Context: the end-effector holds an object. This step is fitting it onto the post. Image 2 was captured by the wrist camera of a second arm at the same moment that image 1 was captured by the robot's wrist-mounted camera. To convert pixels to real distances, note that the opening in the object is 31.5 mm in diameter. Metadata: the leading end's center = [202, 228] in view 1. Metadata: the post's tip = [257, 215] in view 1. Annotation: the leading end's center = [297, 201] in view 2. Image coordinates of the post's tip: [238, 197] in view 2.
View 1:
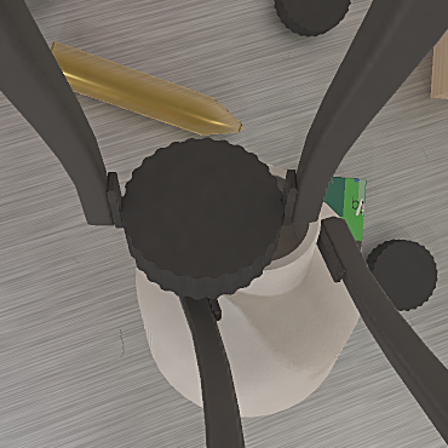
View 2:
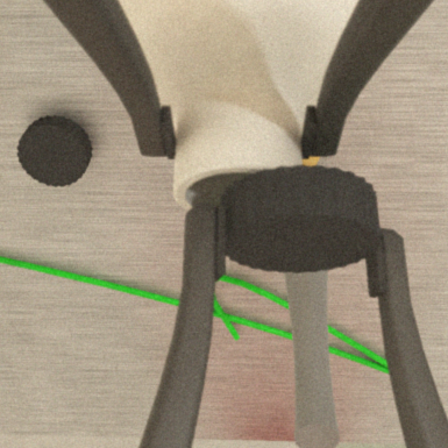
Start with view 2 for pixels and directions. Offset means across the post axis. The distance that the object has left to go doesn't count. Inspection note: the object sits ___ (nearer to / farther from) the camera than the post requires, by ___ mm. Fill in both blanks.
Farther from, 1.1 mm
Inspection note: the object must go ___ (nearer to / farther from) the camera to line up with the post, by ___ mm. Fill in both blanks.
Nearer to, 1.1 mm
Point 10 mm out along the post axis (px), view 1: [260, 194]
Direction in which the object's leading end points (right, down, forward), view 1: [0.01, 0.45, 0.89]
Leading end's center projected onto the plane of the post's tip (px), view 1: [202, 230]
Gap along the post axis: 0.9 mm
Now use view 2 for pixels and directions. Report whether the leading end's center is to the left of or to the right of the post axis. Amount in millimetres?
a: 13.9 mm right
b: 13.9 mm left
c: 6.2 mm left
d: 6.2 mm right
a
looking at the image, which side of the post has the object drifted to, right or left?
right
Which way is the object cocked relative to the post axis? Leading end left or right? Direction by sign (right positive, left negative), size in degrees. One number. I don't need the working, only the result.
0
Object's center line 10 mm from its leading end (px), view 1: [202, 207]
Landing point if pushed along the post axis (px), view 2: [297, 197]
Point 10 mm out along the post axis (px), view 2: [238, 236]
